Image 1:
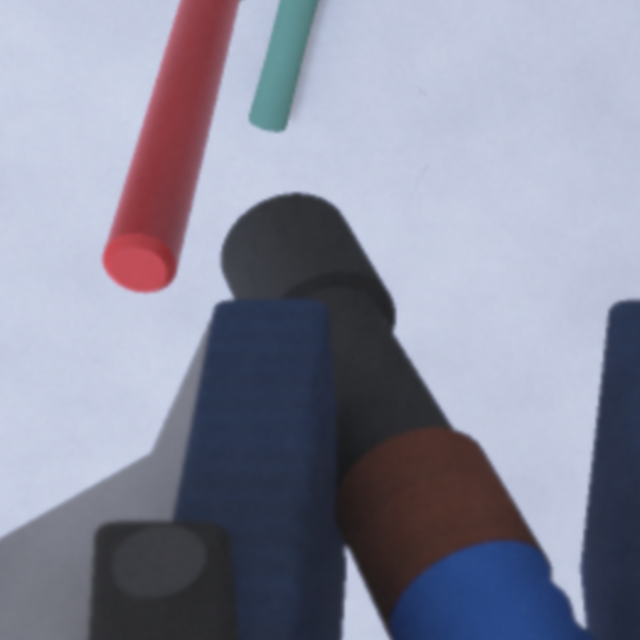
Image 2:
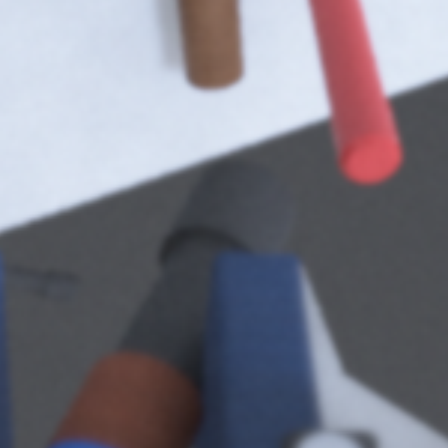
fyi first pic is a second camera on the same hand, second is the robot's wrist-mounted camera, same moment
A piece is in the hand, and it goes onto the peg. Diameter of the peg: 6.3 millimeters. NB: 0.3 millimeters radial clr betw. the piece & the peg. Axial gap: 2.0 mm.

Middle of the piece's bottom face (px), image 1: (285, 248)
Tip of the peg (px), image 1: (138, 270)
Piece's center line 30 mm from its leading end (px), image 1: (418, 502)
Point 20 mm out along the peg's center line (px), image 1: (93, 437)
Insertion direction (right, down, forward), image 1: [0.00, -0.68, 0.73]
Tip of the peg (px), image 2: (370, 163)
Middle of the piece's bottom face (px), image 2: (245, 201)
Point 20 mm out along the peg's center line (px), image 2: (402, 300)
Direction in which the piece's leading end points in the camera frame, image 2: [0.35, -0.66, 0.66]
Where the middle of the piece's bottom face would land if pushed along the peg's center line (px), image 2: (244, 188)
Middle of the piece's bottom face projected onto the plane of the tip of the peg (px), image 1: (287, 233)
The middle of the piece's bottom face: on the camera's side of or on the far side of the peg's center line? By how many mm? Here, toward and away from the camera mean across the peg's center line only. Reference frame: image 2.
Far side, 0.3 mm
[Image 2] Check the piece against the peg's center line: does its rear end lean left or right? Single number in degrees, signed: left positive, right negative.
21
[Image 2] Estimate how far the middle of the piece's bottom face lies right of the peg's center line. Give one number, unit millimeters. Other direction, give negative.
-13.2
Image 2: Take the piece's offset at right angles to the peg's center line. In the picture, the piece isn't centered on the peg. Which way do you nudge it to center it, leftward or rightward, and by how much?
Rightward, 13.2 mm
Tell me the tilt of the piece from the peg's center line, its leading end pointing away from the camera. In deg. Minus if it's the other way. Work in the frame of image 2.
5
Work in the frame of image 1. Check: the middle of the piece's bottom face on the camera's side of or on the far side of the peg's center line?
Camera's side
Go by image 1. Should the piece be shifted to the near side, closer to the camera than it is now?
No
